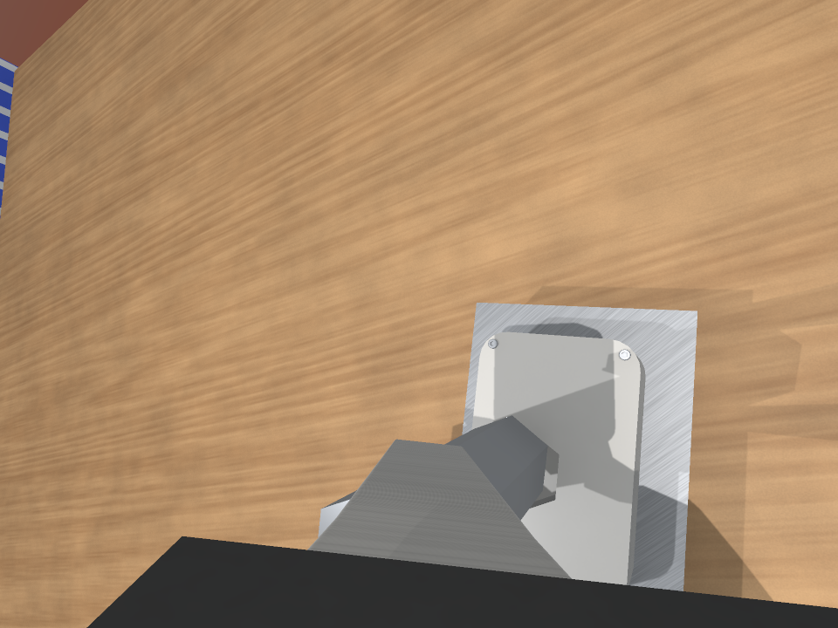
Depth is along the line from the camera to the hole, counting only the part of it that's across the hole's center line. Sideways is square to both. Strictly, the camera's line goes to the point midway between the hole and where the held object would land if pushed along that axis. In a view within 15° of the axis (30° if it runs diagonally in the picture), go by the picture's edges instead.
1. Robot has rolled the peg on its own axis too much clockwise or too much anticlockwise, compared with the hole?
clockwise

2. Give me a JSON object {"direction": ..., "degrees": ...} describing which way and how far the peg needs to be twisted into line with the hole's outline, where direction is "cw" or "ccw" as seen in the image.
{"direction": "ccw", "degrees": 3}

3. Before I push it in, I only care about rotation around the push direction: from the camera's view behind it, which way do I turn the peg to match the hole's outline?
Counterclockwise

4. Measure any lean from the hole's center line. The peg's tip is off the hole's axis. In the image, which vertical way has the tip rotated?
Up

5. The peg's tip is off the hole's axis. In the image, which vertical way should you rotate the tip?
Down

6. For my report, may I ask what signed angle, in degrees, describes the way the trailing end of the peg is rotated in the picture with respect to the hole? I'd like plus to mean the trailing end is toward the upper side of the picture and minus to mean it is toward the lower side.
-7°

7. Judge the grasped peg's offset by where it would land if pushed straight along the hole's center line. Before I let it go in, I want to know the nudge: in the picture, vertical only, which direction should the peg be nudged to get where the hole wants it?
Down

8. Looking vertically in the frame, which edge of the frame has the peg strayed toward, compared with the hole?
The top edge
